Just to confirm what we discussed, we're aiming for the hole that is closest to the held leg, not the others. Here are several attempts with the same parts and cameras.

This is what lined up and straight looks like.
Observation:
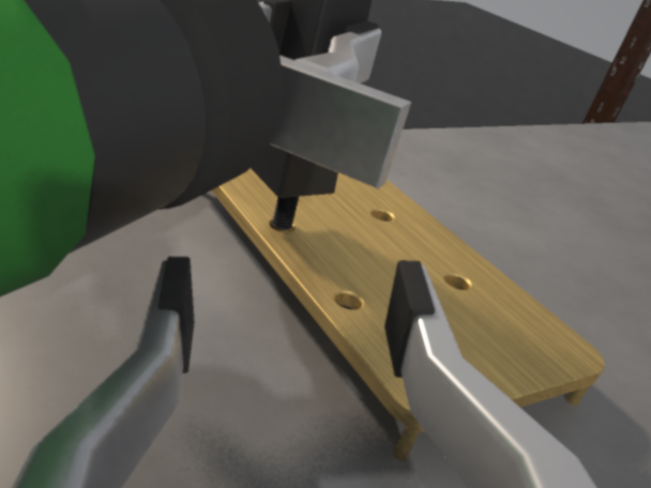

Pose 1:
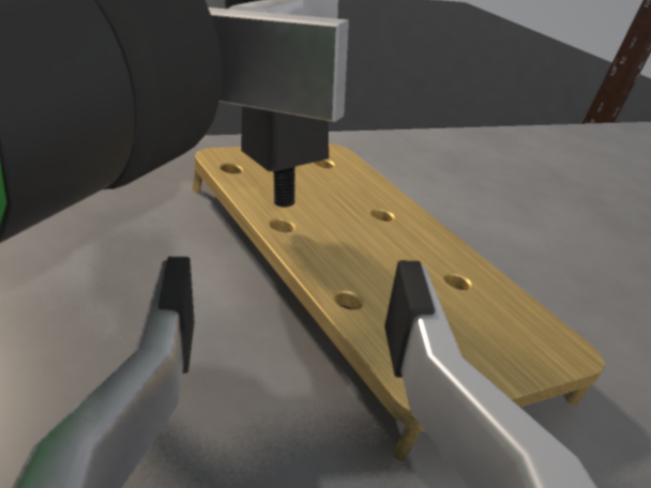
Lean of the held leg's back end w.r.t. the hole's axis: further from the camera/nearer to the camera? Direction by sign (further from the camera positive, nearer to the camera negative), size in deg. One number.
0

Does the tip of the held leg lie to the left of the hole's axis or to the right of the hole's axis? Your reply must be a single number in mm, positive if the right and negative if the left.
-1.2
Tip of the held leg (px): [284, 203]

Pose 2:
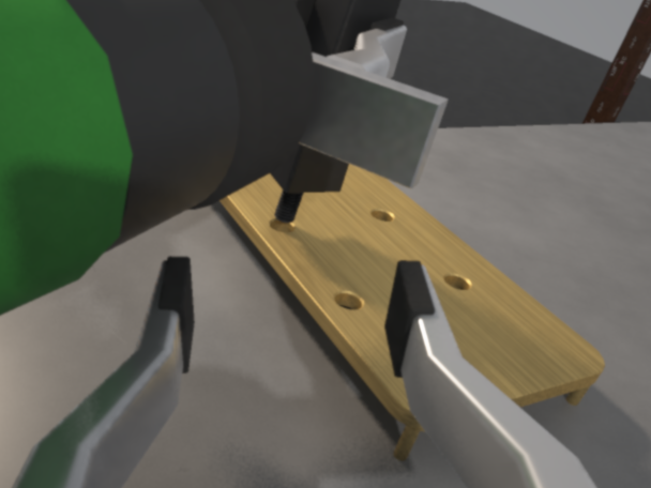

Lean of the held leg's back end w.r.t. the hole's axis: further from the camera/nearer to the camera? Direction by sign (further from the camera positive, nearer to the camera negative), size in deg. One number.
-2

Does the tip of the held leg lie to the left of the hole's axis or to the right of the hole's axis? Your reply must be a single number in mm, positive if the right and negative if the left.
+0.1
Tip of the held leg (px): [284, 217]

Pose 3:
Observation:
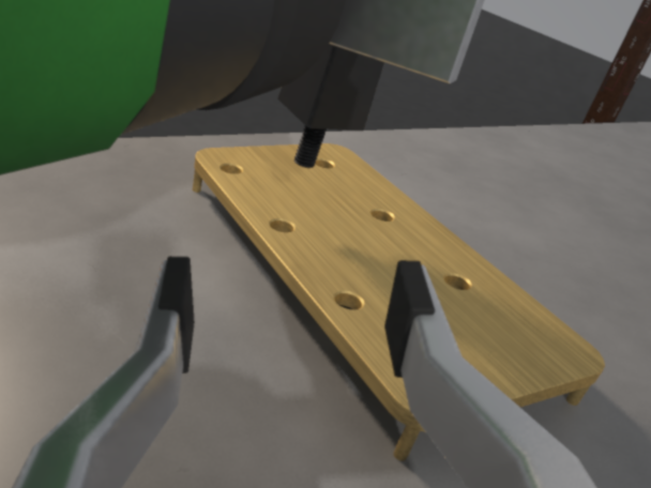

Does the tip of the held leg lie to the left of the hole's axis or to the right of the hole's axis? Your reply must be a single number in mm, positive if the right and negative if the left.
+3.5
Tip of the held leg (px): [303, 163]

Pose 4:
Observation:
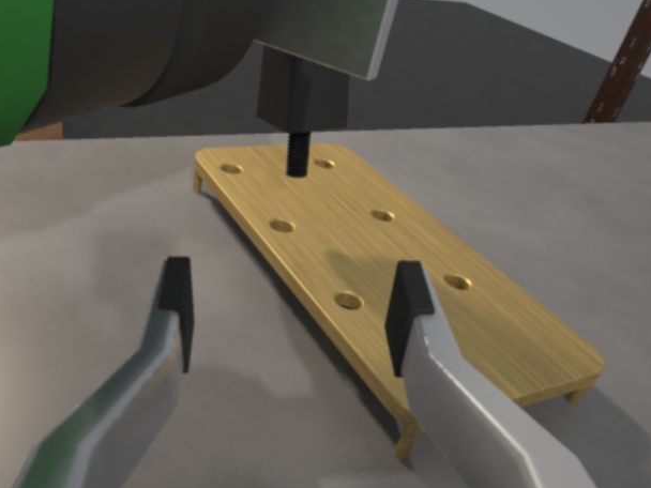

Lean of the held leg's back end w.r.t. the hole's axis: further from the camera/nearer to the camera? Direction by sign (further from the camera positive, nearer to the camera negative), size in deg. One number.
+5

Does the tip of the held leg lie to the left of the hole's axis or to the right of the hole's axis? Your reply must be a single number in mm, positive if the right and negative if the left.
+1.3
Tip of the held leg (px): [296, 174]

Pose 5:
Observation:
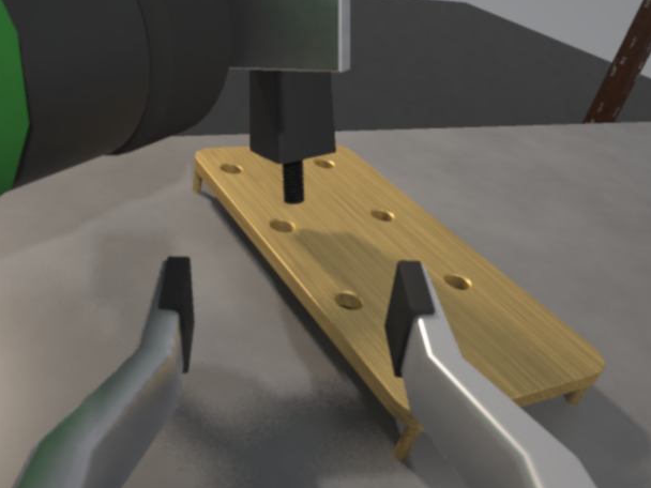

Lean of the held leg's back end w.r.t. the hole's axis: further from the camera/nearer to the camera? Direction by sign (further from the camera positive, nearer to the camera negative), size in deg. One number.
+6

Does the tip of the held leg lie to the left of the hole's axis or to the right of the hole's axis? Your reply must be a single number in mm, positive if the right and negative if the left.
+2.9
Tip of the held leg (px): [294, 200]

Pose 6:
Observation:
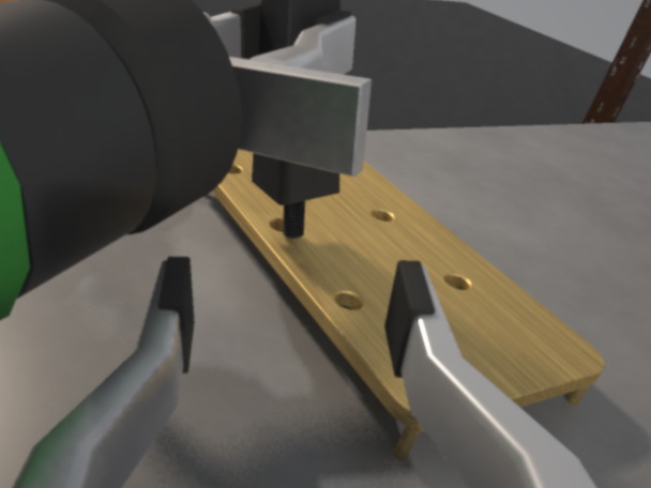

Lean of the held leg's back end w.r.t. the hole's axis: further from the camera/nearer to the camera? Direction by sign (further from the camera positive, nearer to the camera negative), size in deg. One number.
0

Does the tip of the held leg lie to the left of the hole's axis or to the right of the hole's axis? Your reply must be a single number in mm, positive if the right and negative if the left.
+5.9
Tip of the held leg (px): [293, 233]

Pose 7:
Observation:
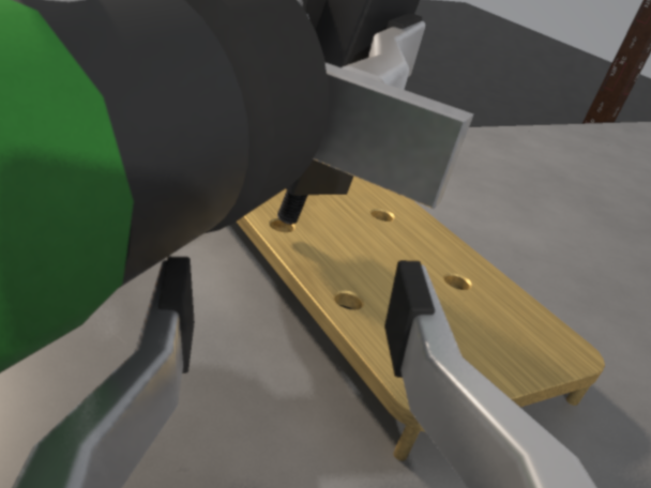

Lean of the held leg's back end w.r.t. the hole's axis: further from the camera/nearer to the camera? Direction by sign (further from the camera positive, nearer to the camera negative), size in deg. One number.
-4

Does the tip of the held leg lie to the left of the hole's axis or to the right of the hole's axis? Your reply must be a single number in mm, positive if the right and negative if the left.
+1.6
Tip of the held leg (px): [287, 218]
